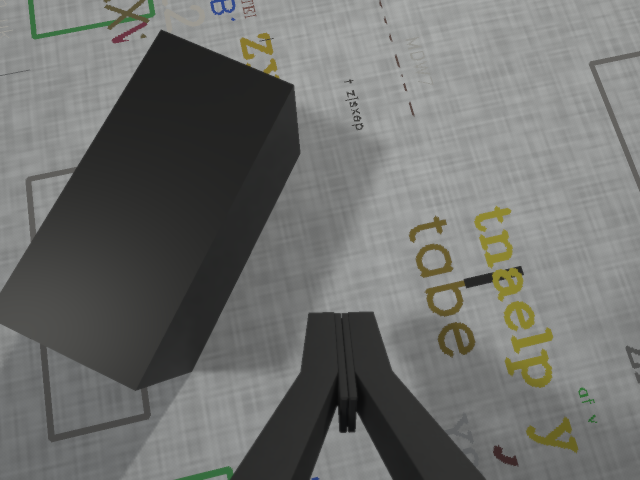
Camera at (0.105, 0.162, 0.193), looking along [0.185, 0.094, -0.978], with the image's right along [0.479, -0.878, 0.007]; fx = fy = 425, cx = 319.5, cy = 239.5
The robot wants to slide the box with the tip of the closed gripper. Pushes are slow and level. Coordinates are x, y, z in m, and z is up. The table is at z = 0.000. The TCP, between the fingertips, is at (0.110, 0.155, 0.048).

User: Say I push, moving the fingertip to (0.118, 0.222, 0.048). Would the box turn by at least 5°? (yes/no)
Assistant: no
